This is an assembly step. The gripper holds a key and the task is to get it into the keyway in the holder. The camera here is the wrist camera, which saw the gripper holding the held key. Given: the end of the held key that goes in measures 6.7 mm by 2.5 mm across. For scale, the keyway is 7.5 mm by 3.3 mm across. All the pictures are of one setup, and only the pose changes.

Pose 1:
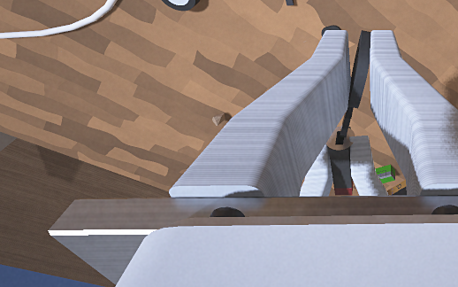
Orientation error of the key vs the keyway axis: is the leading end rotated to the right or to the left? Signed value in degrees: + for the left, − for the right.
12
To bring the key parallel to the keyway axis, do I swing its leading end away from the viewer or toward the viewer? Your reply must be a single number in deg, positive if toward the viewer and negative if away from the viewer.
6
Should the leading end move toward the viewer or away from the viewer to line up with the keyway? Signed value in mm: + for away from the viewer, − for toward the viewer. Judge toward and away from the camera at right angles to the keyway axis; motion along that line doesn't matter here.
-0.4
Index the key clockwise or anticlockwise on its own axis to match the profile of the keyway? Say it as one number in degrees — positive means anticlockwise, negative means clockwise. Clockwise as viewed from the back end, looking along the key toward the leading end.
1

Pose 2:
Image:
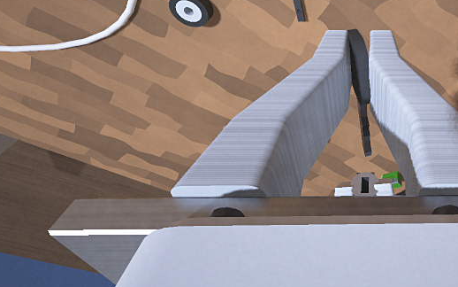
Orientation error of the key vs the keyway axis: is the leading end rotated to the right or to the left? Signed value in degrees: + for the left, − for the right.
-4
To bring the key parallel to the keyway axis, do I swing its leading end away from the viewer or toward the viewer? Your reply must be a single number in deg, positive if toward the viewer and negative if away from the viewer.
-13
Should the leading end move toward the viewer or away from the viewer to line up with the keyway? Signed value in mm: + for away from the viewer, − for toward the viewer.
0.2
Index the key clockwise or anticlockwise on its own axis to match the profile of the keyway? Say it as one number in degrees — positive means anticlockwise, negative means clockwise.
-16

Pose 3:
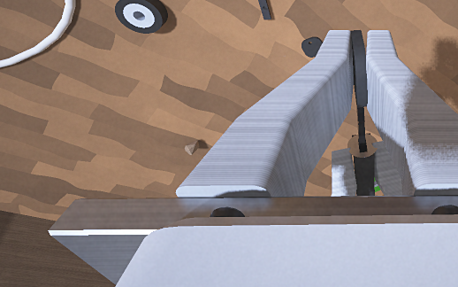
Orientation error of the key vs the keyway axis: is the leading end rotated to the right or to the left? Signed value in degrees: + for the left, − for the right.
0
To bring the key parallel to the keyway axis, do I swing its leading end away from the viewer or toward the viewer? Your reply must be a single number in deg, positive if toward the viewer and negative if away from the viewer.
0
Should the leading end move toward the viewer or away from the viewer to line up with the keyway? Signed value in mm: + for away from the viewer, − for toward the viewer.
0.0
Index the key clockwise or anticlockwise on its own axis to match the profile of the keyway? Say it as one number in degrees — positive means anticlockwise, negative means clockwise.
0

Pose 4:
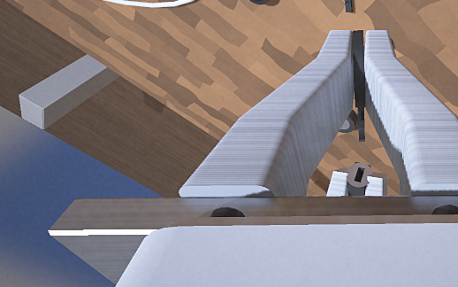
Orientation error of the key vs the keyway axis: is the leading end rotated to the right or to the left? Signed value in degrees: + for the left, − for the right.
-1
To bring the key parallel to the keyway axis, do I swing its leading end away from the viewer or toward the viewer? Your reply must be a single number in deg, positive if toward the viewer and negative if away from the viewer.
-2
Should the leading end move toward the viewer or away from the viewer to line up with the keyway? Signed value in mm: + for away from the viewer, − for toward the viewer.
0.4
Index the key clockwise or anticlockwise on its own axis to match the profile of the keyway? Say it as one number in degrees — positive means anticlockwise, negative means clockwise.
-18

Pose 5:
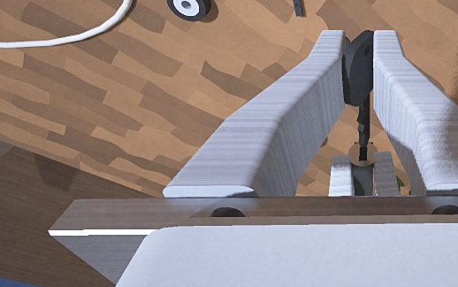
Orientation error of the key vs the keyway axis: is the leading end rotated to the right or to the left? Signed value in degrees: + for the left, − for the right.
0
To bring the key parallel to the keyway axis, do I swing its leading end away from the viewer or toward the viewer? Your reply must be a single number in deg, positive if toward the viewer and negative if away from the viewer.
-2
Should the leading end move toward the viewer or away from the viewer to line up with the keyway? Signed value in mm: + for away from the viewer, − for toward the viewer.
0.1
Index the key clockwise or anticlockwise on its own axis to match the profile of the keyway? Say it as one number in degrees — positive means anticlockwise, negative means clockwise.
25

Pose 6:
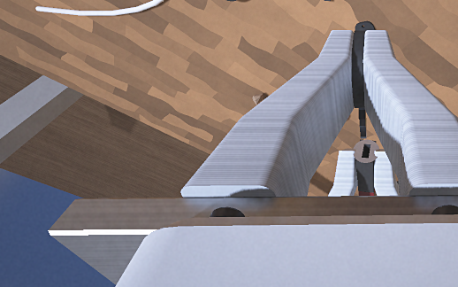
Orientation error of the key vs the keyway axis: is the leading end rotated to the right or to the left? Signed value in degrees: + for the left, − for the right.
0
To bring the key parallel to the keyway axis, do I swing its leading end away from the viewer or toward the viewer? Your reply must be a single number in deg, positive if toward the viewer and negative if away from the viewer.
0
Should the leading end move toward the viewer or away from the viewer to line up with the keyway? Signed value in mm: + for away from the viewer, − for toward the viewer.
4.5
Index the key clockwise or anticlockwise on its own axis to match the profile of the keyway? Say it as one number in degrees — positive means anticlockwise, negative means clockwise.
-7

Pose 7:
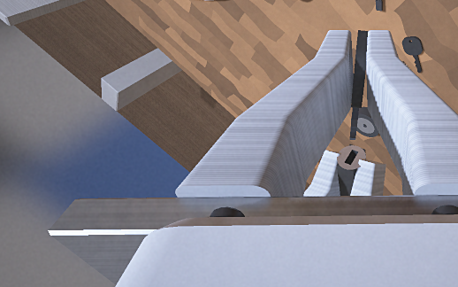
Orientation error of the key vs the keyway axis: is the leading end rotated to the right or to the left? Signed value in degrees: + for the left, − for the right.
6
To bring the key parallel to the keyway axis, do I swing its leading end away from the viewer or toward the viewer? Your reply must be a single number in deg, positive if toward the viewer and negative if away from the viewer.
4
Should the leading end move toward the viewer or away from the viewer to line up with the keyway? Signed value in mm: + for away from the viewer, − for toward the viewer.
-1.1
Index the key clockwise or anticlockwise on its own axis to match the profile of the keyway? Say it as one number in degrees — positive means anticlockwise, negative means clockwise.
-23

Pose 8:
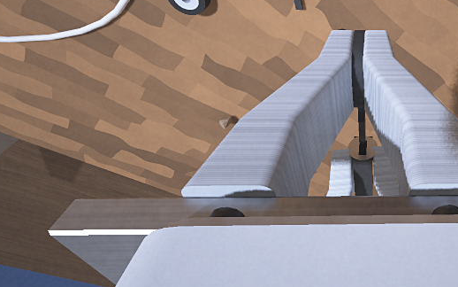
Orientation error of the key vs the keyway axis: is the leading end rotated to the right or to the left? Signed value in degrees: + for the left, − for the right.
0
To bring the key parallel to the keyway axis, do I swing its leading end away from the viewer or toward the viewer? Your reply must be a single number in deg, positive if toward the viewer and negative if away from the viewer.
0
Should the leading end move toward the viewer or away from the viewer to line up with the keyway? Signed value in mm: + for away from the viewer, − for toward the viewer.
0.0
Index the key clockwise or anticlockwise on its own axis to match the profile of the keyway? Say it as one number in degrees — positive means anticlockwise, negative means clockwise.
0
